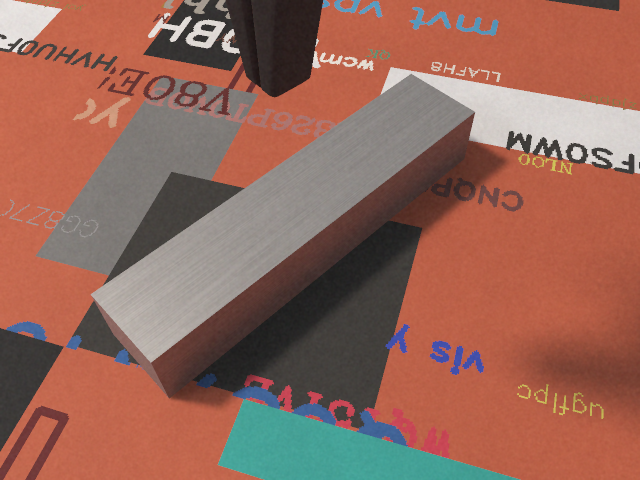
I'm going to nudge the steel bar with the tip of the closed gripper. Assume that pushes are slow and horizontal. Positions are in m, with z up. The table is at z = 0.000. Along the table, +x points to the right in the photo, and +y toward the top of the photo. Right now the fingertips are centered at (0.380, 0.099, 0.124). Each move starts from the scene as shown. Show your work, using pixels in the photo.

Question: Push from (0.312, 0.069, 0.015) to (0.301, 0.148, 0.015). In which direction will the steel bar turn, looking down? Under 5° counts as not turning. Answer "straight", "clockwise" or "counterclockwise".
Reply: Center of mass: (304, 216)
Path: (102, 388) to (117, 214)
Looking along the push, its line passes 0.079 m left of the center of mass.
Pushing on the left turns it clockwise.
Answer: clockwise

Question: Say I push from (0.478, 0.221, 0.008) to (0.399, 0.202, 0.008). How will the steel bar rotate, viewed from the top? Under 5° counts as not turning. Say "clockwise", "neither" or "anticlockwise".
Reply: Center of mass: (304, 216)
Path: (500, 106) to (343, 135)
Looking along the push, its line passes 0.050 m right of the center of mass.
Pushing on the right turns it counterclockwise.
Answer: anticlockwise
